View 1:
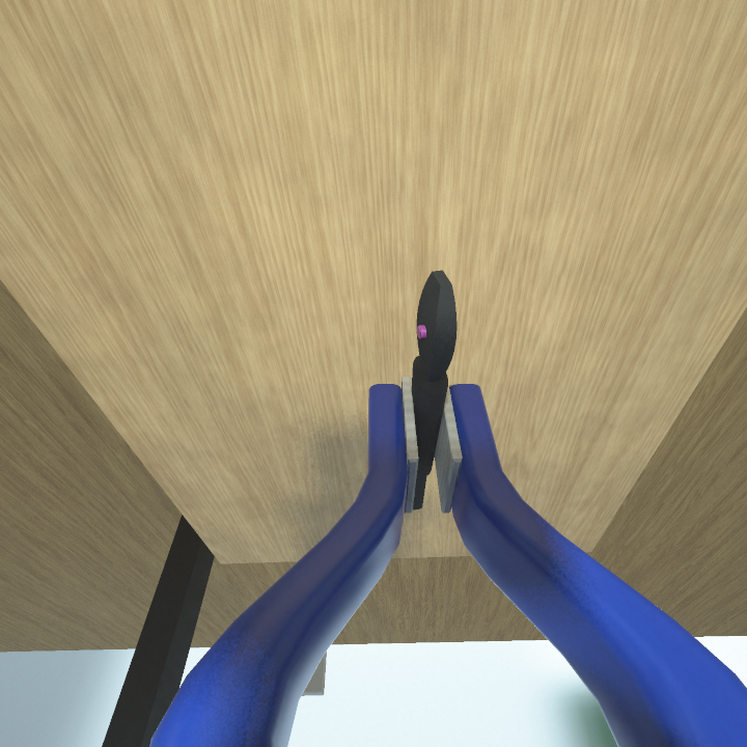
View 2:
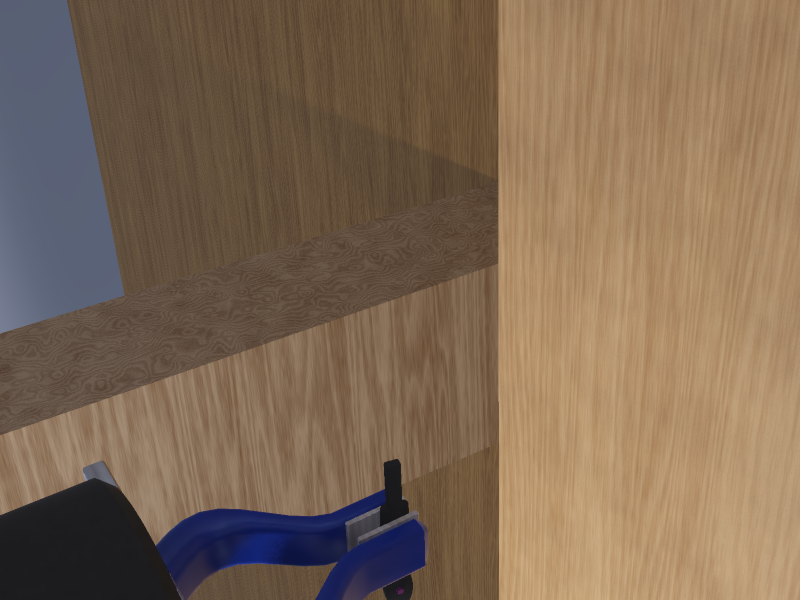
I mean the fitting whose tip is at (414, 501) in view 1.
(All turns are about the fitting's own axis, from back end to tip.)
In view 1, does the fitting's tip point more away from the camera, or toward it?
away
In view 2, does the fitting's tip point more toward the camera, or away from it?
toward
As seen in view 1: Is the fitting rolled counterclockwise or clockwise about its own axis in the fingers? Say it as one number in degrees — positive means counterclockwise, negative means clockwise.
12
